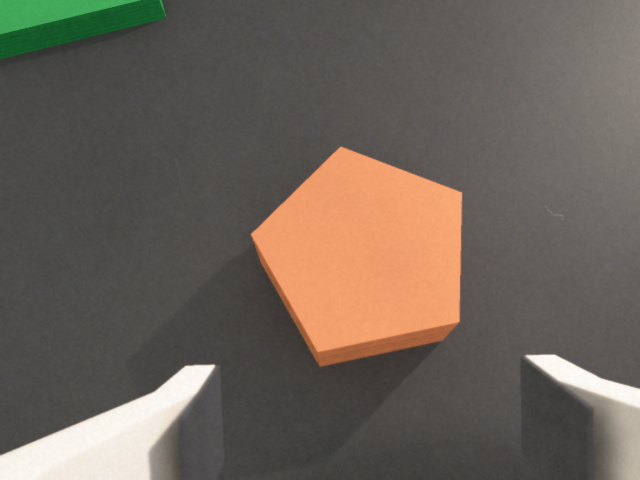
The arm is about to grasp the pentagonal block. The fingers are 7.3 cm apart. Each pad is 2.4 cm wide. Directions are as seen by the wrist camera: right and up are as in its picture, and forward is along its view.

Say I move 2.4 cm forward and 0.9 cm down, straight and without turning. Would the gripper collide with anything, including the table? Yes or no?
No

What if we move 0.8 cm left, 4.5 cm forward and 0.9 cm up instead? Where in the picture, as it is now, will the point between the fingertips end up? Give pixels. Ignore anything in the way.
(334, 340)

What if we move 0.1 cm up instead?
(371, 404)
